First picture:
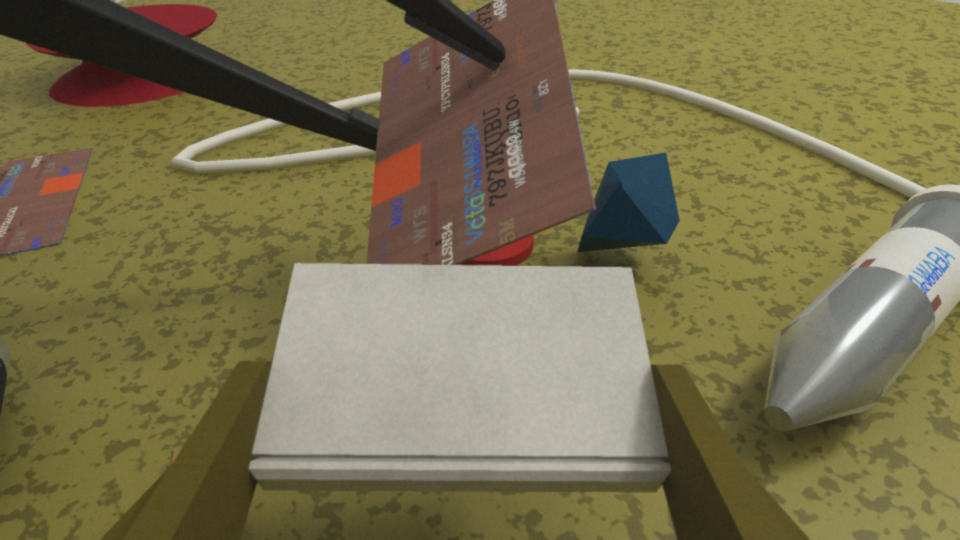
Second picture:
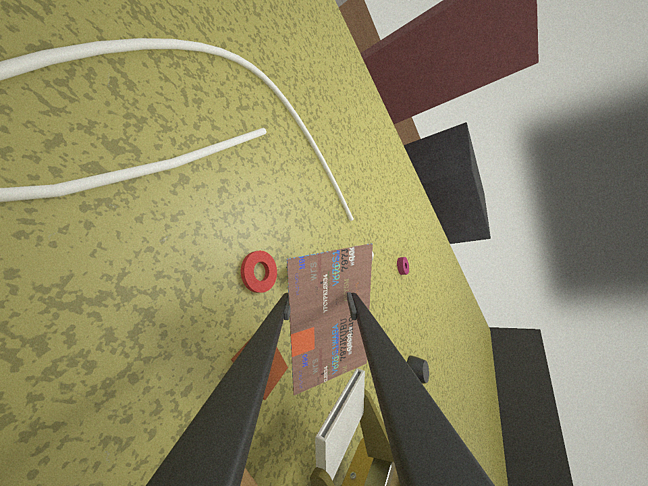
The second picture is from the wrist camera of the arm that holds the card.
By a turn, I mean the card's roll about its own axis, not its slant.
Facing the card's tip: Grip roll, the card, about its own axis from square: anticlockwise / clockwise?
clockwise
